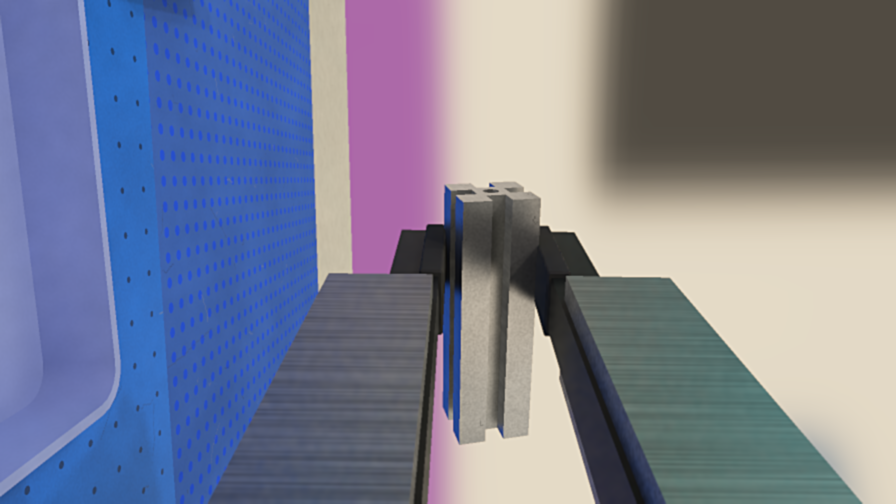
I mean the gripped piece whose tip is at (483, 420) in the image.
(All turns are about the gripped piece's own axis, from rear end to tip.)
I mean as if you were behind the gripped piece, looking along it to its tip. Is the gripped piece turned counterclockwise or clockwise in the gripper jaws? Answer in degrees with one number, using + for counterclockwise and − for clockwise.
14
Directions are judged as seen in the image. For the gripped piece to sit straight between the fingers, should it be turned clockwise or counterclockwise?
Clockwise
